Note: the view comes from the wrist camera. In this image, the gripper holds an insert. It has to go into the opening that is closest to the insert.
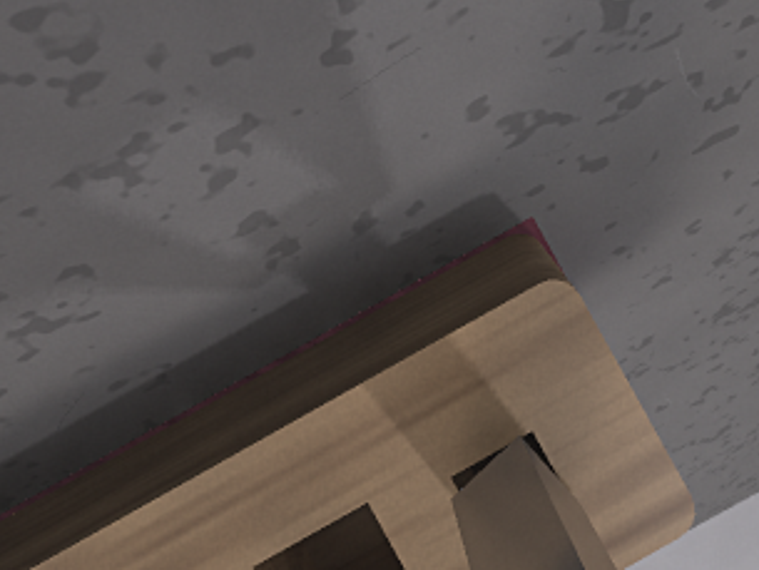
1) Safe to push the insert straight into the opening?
Not yet. Tilt the insert's tail end 2° left, pivoting on its tip. Roll it 13° clockwise, as seen from its tail end. Then guide it straight in.
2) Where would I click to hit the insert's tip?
(516, 501)
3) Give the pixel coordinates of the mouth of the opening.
(514, 495)
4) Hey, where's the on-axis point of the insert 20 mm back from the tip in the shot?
(540, 560)
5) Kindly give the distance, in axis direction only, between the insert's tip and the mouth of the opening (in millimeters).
3 mm
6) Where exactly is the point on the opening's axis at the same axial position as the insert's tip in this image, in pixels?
(516, 502)
